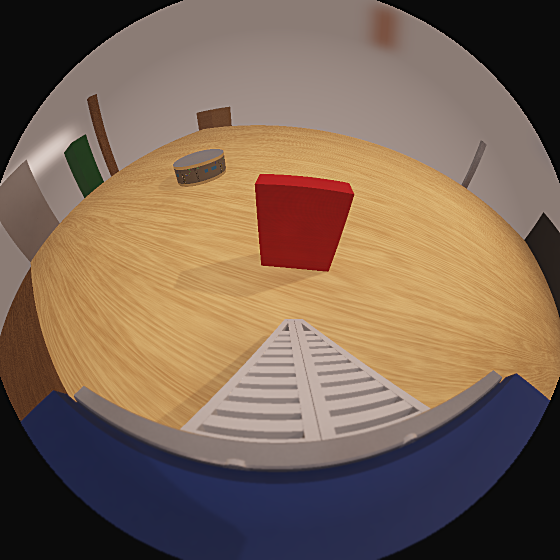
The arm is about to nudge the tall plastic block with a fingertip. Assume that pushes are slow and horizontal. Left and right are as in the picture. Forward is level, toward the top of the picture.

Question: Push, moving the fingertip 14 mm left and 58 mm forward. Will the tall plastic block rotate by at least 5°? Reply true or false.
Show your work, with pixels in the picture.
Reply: The push goes from [293, 322] to [271, 249].
In the picture, it goes mostly up.
The center of mass is at [299, 228]. Projected to the push's height, it's at [296, 250].
The push's line passes left of the center of mass.
Pushing up, left of the center of mass, turns it clockwise.
Answer: true

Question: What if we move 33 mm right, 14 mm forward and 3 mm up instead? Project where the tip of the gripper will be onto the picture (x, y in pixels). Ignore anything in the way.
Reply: [345, 298]
